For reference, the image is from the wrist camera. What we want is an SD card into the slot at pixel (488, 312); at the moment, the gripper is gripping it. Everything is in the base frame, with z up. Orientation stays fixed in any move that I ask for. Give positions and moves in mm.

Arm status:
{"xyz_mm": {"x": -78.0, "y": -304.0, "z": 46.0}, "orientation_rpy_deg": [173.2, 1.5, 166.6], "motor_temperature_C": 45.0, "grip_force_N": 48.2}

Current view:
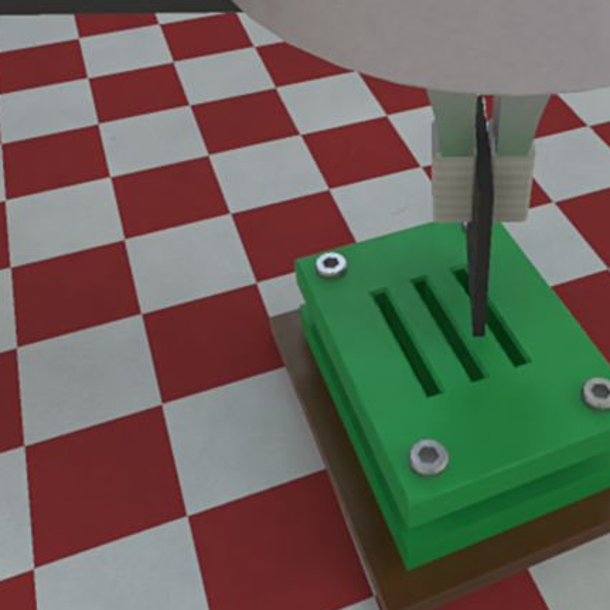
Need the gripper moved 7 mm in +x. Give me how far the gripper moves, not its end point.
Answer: {"x": 7.0, "y": 0.0, "z": 0.0}

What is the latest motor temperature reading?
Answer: 45.0 C
